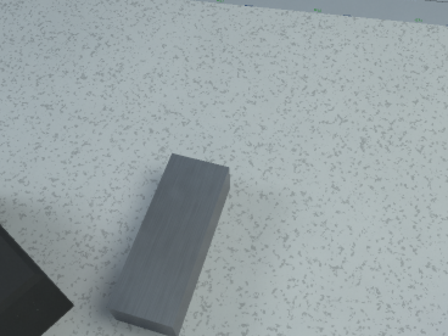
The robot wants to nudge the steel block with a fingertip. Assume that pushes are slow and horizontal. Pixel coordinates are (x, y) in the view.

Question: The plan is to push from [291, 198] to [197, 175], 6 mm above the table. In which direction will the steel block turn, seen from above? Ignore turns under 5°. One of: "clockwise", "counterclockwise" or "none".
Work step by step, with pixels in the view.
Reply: In the view, it goes mostly left.
The center of mass is at [174, 241]. Projected to the push's height, it's at [175, 245].
The push's line passes above the center of mass.
Pushing left, above the center of mass, turns it counterclockwise.
Answer: counterclockwise
